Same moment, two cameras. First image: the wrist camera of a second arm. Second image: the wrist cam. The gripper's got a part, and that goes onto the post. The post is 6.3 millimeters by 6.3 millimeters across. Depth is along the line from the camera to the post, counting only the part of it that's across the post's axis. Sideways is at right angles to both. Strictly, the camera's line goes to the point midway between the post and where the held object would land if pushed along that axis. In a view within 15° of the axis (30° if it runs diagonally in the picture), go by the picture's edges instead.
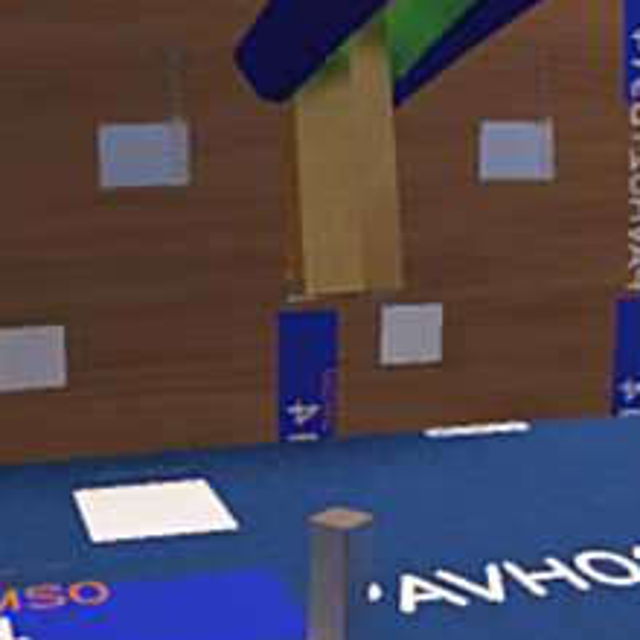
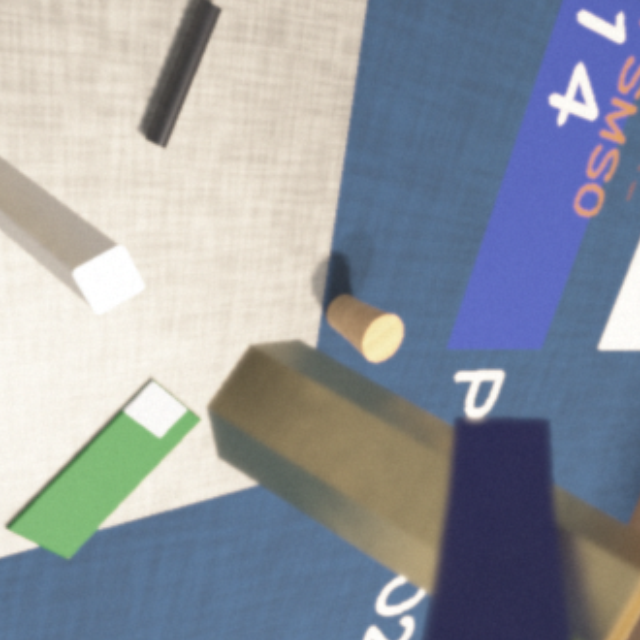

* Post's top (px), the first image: (341, 517)
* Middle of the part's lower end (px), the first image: (345, 294)
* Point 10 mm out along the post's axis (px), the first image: (342, 444)
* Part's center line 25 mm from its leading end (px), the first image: (335, 102)
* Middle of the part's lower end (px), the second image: (256, 396)
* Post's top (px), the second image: (109, 280)
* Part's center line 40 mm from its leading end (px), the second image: (589, 598)
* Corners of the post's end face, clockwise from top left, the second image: (72, 272), (122, 245), (144, 287), (97, 314)
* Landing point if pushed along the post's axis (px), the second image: (119, 286)
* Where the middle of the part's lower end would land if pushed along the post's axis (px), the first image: (343, 513)
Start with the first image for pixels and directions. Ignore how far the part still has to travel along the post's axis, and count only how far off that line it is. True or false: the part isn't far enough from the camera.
False
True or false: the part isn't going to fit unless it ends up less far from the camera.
True
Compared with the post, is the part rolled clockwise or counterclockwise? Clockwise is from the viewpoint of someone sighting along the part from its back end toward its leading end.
Counterclockwise
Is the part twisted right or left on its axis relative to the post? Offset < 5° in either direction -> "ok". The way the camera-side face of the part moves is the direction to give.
Right
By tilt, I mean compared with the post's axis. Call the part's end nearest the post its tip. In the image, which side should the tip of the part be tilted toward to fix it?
Left
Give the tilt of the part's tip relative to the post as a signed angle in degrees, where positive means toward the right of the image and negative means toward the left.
+3°
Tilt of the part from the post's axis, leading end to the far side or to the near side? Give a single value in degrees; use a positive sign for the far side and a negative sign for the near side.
-13
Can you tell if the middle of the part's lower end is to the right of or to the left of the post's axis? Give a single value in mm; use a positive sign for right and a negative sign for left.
+0.3
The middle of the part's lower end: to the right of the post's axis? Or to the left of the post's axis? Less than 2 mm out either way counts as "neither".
neither
